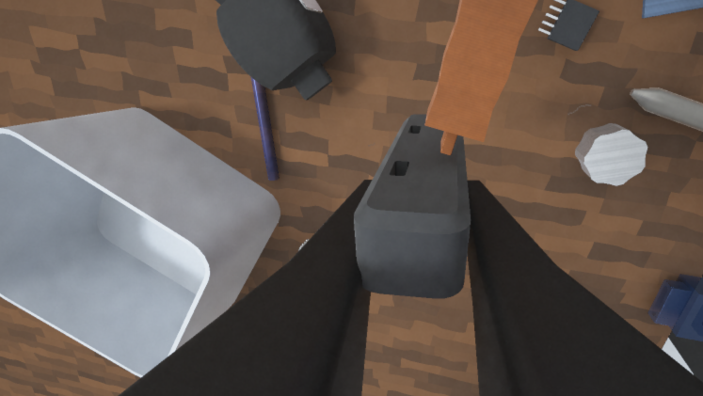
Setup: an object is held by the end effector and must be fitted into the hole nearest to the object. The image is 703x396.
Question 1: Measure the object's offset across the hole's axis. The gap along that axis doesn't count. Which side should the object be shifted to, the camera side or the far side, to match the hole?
The camera side, 3.1 mm.
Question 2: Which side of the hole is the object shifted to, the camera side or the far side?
The far side, 3.1 mm.
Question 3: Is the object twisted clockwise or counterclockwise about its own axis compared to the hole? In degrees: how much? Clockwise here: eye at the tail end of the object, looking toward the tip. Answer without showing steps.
Counterclockwise, 2°
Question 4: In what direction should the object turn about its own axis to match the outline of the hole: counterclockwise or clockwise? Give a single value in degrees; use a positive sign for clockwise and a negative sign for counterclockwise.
2
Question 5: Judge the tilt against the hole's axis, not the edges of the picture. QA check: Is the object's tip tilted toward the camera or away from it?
The tip is tilted 2° away from the camera.
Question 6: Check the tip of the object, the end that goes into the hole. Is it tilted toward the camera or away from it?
Away from it
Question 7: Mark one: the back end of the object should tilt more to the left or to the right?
left
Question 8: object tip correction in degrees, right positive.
14
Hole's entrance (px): x=399, y=168
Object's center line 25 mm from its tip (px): x=485, y=25
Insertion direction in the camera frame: [-0.02, 0.90, 0.44]
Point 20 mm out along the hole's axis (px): x=399, y=70
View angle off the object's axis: 72°
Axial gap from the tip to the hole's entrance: 3.7 mm
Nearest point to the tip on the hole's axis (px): x=399, y=151
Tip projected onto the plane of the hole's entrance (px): x=444, y=164
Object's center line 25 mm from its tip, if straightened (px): x=453, y=20
